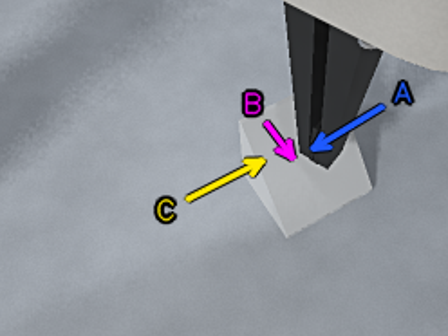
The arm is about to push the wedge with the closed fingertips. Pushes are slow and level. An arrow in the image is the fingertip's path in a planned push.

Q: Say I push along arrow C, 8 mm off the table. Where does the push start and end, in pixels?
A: From (188, 198) to (262, 161)

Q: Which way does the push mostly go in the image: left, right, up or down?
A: right

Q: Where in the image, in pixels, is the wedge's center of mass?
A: (301, 156)

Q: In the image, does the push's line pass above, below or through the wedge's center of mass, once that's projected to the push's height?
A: Above it

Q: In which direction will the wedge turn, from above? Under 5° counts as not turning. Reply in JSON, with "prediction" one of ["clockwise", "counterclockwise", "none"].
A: {"prediction": "clockwise"}
